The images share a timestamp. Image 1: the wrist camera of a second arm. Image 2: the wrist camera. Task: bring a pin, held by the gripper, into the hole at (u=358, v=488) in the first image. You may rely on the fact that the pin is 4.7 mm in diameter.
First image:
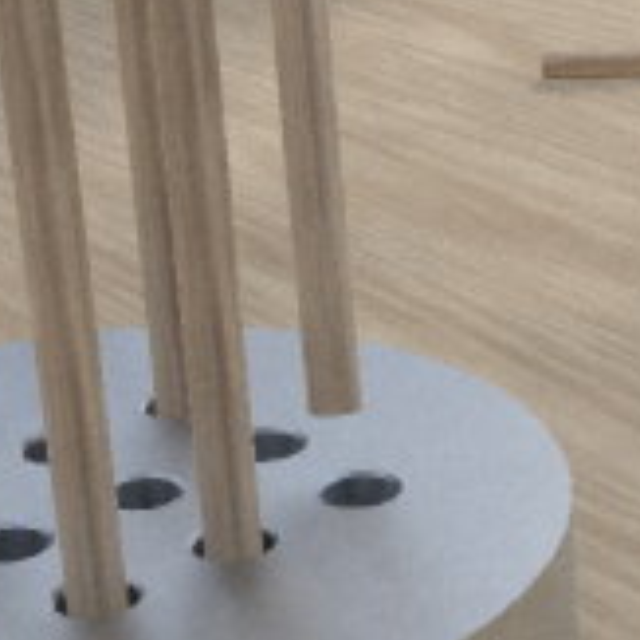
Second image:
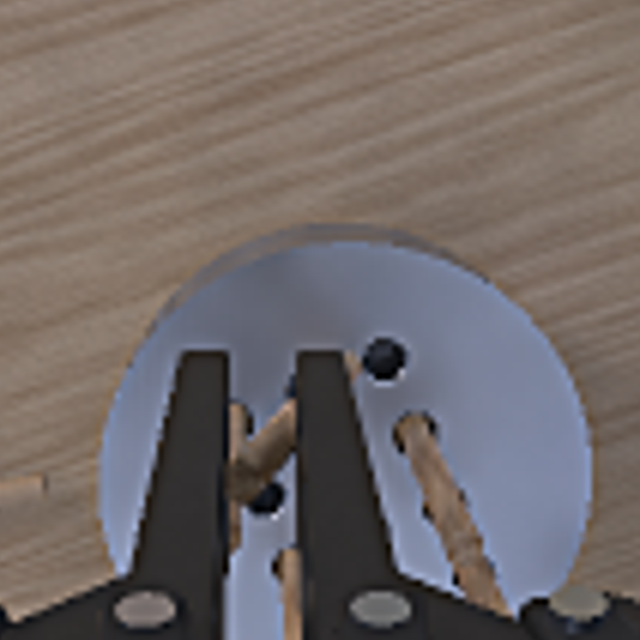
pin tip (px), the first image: [335, 410]
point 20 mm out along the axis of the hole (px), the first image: [342, 261]
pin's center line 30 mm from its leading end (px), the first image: [303, 50]
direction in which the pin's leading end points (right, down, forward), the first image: [0.07, 0.98, 0.20]
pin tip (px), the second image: [346, 367]
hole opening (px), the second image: [384, 360]
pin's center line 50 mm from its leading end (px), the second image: [278, 440]
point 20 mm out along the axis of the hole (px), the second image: [397, 390]
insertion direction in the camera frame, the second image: [-0.05, -0.14, 0.99]
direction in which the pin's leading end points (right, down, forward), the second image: [0.17, -0.10, 0.98]
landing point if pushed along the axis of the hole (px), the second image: [344, 361]
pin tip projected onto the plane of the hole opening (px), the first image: [338, 459]

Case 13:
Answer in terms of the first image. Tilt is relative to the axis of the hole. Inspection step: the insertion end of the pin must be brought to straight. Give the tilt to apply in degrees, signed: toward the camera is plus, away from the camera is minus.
-13°

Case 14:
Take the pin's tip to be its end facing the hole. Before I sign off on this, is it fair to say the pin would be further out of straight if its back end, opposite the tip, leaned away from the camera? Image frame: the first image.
Yes

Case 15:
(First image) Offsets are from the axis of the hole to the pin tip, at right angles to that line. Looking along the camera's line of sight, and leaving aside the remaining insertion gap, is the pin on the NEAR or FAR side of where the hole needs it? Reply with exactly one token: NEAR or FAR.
FAR

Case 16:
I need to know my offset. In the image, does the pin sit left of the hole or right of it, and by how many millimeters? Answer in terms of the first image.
Left of it, 1.5 mm
